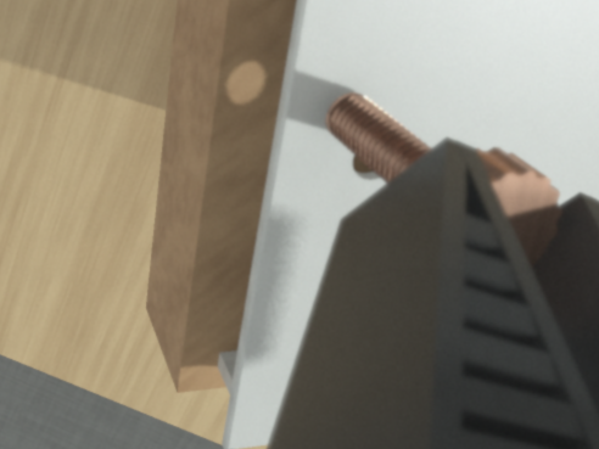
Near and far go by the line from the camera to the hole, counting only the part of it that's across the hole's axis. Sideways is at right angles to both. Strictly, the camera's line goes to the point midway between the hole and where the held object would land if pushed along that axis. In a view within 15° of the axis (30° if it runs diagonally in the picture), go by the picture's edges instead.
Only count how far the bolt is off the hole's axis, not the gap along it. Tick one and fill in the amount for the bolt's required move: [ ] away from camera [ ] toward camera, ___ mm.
Away from camera, 9 mm
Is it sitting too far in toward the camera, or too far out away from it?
Too far in toward the camera
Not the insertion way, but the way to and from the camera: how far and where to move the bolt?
9 mm farther from the camera
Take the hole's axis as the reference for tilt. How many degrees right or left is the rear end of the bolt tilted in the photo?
4° right.
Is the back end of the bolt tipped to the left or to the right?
right
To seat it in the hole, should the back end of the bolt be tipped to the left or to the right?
left
